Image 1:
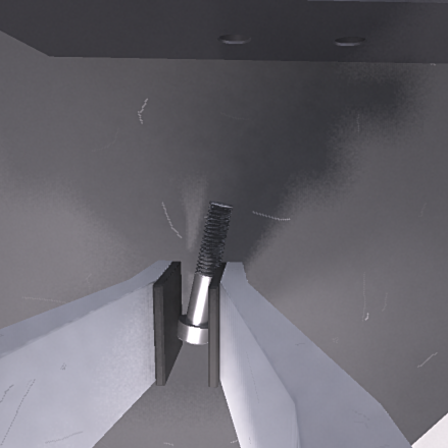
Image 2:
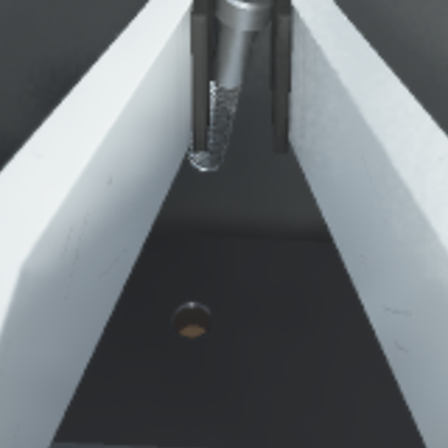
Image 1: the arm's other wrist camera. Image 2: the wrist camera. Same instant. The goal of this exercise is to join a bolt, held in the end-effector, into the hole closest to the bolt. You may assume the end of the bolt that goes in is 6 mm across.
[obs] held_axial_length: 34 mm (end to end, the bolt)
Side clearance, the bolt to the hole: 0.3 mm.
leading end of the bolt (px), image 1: (221, 203)
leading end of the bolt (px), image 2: (205, 158)
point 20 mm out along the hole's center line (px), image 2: (190, 236)
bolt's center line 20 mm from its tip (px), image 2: (229, 64)
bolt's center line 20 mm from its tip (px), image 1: (204, 282)
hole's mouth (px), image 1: (234, 39)

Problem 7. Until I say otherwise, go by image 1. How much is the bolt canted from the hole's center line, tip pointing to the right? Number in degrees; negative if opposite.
12

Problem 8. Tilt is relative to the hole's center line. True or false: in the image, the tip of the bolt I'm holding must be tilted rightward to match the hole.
False
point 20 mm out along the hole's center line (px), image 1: (233, 134)
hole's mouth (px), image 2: (192, 319)
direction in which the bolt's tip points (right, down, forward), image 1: [0.21, -0.96, -0.16]

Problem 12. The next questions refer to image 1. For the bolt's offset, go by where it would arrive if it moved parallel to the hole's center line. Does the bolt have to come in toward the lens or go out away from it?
in

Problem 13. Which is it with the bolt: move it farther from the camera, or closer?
Move it closer to the camera, 1 mm.
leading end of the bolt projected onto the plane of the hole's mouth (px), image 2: (207, 314)
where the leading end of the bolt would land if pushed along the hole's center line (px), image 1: (222, 40)

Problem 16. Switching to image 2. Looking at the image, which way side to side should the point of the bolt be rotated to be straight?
Right

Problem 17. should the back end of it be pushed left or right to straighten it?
left
